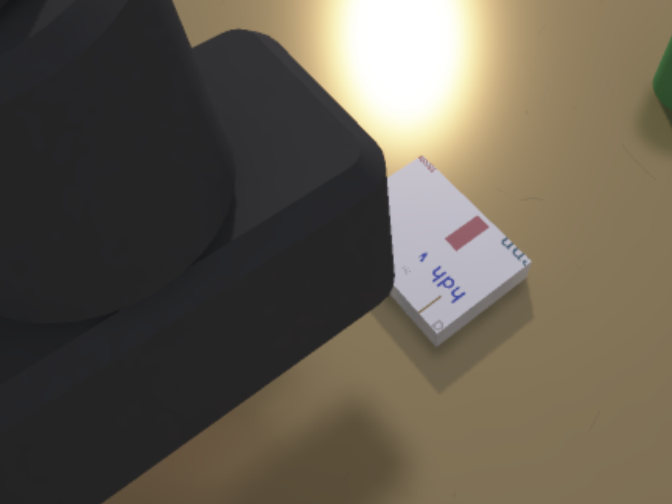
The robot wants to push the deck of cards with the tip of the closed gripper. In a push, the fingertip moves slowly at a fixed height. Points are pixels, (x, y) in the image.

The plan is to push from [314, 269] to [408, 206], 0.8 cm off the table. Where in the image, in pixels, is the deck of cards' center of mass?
[428, 245]

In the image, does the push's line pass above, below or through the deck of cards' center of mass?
Above it

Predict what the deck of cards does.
It slides, and turns clockwise by about 40° (seen from above).
